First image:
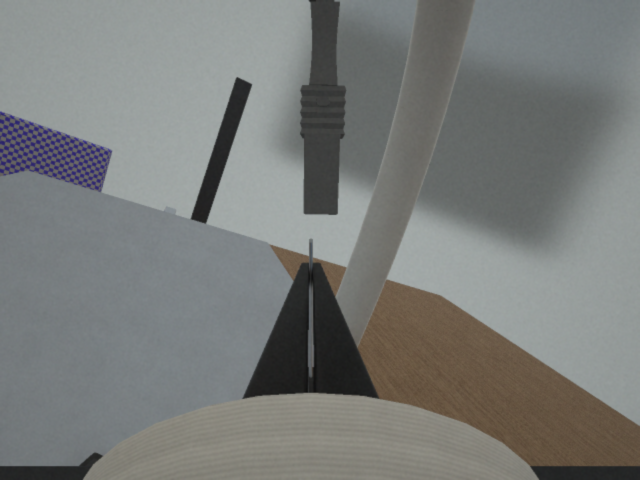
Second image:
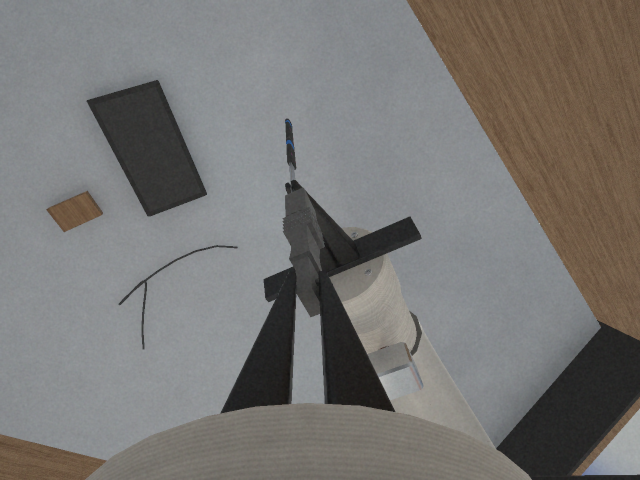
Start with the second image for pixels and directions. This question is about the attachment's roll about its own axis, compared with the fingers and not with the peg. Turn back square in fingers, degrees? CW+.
+24°
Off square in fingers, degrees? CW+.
-24°
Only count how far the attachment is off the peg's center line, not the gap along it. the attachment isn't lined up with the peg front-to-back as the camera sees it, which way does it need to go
back, away from the camera
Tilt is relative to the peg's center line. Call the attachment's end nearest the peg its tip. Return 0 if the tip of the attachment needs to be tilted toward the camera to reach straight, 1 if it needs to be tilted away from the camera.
0
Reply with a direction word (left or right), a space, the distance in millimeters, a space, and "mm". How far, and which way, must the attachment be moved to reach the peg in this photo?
left 2.9 mm
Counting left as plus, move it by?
2.9 mm
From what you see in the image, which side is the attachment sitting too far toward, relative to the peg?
The right
